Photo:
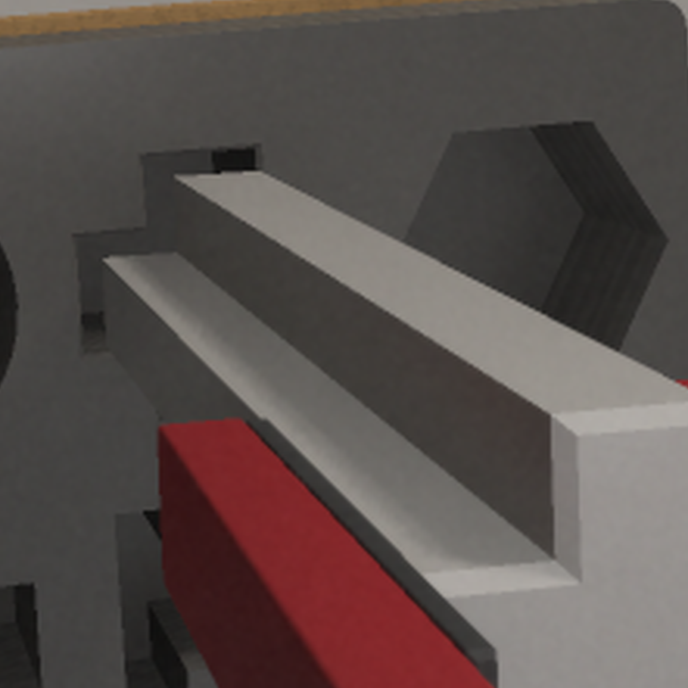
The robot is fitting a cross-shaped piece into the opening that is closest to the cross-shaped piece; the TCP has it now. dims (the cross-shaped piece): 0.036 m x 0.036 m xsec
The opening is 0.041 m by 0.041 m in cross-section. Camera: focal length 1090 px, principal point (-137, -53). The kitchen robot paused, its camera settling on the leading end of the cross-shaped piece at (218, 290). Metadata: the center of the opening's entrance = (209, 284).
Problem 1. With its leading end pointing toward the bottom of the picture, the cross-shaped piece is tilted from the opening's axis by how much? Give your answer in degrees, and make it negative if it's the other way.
-1
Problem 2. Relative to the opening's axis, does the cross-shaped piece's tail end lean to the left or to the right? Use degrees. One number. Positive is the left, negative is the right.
0
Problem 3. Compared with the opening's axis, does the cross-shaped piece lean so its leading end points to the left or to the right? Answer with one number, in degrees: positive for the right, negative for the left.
0
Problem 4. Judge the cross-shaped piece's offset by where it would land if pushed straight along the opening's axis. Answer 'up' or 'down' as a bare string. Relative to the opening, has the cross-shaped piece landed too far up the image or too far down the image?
up
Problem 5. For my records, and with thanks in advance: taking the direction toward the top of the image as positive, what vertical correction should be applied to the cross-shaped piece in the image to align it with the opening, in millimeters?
-1 mm
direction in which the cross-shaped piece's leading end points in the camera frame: [-0.08, -0.02, 1.00]
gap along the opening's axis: 5 mm
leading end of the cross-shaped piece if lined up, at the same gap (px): (224, 295)
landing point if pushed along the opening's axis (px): (204, 279)
